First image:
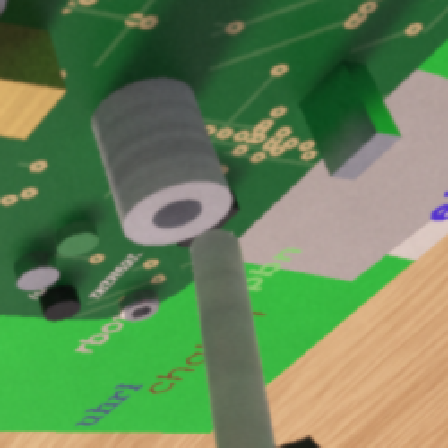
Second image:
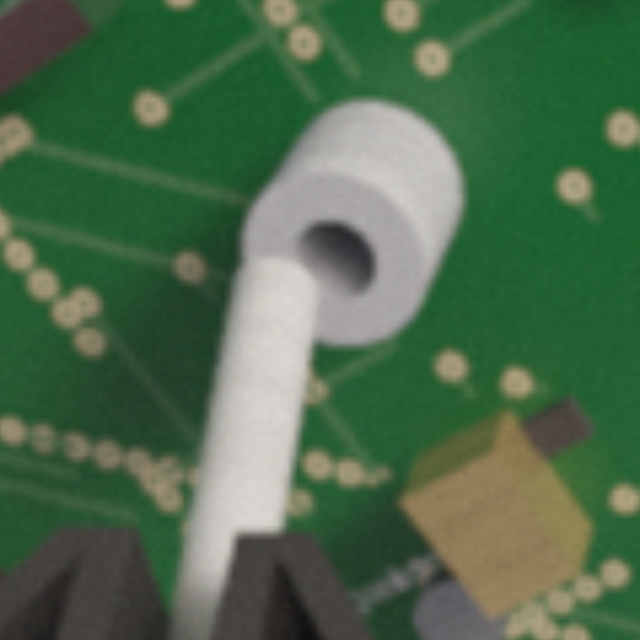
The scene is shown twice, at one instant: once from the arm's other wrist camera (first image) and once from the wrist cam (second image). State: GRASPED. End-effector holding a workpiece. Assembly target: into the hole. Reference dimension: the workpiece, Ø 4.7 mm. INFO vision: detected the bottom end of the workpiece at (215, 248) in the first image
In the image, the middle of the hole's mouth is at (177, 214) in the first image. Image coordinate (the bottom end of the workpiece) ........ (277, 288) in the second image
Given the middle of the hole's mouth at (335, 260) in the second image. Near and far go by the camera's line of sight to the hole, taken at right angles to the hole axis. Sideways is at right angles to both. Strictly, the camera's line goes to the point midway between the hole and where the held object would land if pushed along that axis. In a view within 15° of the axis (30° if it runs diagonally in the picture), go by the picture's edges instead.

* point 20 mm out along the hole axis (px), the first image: (249, 429)
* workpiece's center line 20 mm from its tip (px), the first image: (244, 441)
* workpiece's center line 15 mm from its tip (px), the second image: (240, 492)
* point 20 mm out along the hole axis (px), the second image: (247, 416)
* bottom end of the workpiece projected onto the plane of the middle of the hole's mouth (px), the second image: (296, 256)
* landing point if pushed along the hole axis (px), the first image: (199, 204)
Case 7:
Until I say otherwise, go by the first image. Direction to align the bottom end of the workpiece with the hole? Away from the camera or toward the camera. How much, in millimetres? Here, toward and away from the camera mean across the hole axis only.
away, 0.4 mm
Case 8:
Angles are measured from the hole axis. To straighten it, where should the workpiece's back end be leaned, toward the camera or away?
It should be leaned away from the camera.
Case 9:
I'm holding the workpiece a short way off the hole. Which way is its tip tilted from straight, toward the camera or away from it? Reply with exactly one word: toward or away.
away
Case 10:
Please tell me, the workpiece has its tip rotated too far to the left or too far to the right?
Too far to the right.
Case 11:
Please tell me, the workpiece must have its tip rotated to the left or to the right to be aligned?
To the left.
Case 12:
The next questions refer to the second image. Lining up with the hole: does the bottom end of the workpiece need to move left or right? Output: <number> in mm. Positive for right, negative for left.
+2.0
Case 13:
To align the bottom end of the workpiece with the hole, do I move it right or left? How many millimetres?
right, 2.0 mm
